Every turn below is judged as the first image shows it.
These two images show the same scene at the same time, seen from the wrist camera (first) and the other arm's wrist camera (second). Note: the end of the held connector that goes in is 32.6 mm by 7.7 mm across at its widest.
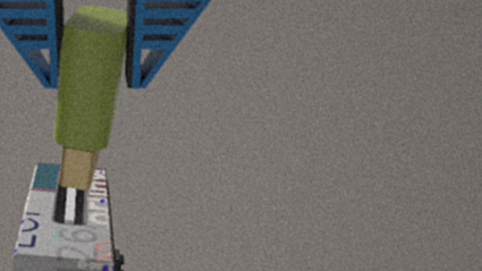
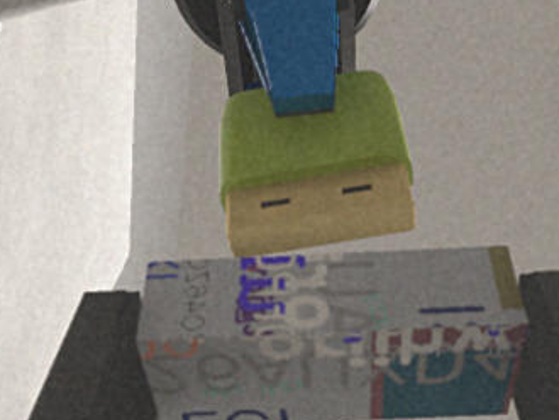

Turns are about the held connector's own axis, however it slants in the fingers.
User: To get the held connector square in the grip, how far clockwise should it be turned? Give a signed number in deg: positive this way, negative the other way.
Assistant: -6.2
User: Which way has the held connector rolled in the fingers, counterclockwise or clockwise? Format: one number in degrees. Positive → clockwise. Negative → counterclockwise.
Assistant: 6.2
